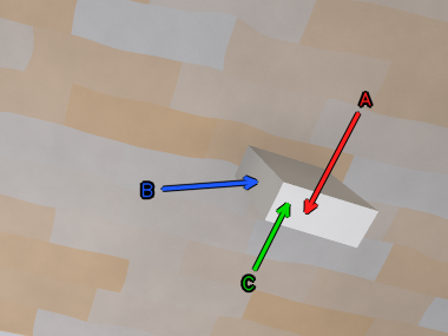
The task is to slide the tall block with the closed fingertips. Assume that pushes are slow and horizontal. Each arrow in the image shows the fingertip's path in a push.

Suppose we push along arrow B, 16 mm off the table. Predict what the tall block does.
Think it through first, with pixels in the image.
The push goes from (163, 188) to (255, 182).
In the image, it goes mostly right.
The center of mass is at (297, 191). Projected to the push's height, it's at (286, 180).
The push's line passes through the center of mass.
Pushing right, through the center of mass, slides it with almost no turn.
Answer: It slides along with almost no turn.
